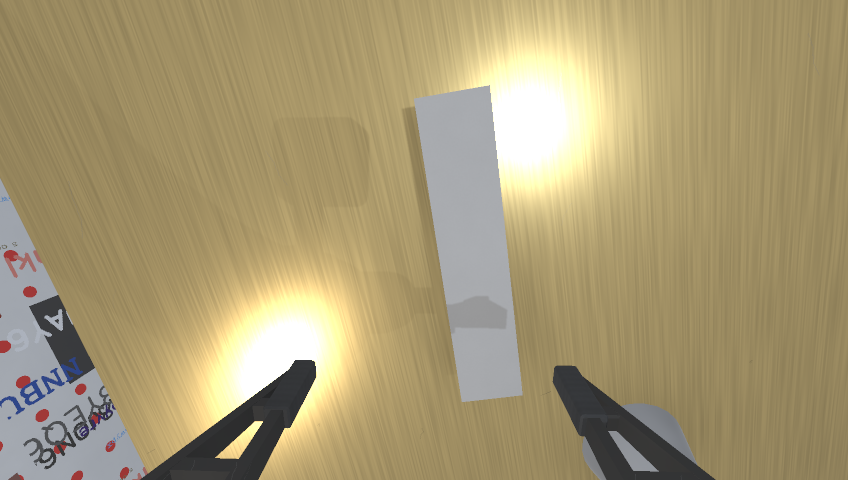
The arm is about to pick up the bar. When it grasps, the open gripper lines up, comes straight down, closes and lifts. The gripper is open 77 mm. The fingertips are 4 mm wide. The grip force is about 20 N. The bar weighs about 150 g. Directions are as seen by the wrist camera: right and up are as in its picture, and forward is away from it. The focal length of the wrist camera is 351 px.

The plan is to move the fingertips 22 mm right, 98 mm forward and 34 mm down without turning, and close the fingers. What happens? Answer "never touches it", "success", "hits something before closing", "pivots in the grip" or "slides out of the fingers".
success

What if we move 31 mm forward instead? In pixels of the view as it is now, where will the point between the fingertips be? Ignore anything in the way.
[431, 343]

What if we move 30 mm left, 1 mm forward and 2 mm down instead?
[341, 375]

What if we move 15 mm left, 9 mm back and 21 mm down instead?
[384, 453]

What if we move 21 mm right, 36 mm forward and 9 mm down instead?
[479, 361]
